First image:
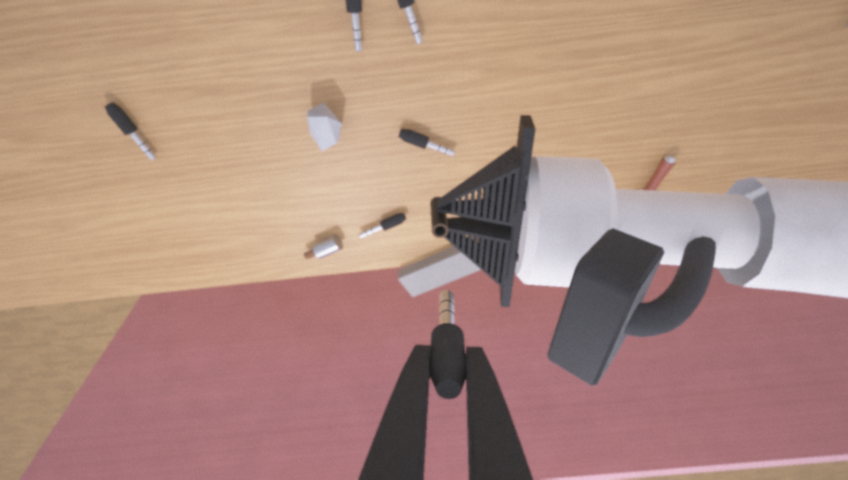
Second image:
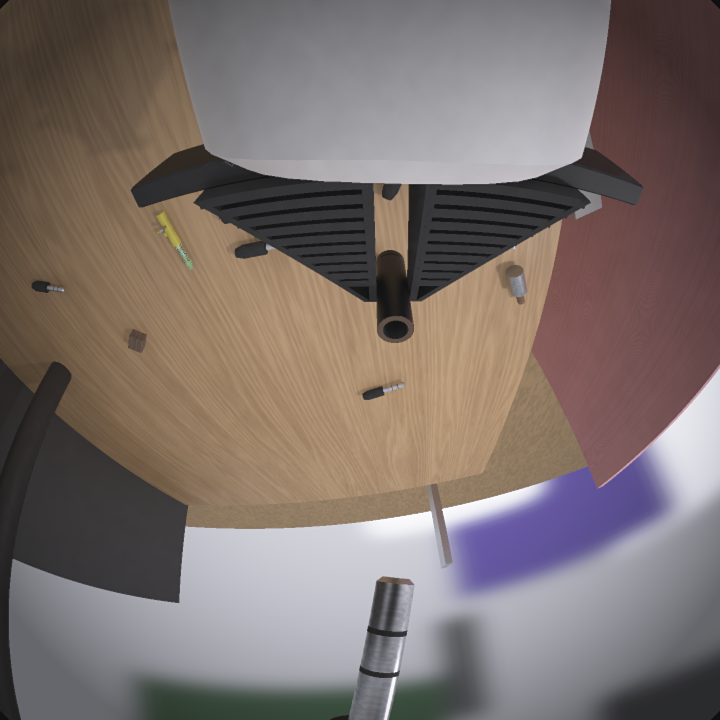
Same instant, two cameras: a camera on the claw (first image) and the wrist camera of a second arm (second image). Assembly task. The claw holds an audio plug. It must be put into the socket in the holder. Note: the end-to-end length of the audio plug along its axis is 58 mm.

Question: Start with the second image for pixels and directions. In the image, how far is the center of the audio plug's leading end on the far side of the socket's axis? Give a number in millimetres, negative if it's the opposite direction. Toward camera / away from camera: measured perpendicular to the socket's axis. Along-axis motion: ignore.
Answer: -0.2

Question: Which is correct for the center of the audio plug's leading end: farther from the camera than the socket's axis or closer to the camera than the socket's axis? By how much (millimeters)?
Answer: closer, 0.2 mm

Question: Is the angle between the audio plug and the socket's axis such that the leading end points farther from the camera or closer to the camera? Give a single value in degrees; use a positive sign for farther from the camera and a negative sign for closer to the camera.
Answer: -2

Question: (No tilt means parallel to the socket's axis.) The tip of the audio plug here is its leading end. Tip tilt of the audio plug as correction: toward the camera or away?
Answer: As correction, the tip should be tilted 2° away from the camera.

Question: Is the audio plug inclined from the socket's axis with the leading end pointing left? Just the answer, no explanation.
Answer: no

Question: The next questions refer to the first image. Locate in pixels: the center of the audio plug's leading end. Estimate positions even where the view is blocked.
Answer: (446, 294)

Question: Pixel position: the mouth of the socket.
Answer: (440, 230)

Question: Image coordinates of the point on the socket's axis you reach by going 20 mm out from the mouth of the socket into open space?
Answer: (441, 250)

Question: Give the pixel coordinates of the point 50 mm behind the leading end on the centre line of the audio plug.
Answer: (448, 373)

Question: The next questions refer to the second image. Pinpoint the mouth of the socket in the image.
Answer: (395, 329)

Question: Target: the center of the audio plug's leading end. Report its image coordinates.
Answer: (396, 577)

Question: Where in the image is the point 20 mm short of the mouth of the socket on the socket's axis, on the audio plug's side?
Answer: (399, 393)

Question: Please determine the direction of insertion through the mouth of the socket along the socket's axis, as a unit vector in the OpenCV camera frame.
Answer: [0.03, -0.75, 0.66]

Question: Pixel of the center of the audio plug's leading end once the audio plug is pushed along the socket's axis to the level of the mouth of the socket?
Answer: (389, 329)

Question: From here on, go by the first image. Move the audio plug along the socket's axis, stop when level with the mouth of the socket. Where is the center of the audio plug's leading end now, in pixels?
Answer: (440, 228)
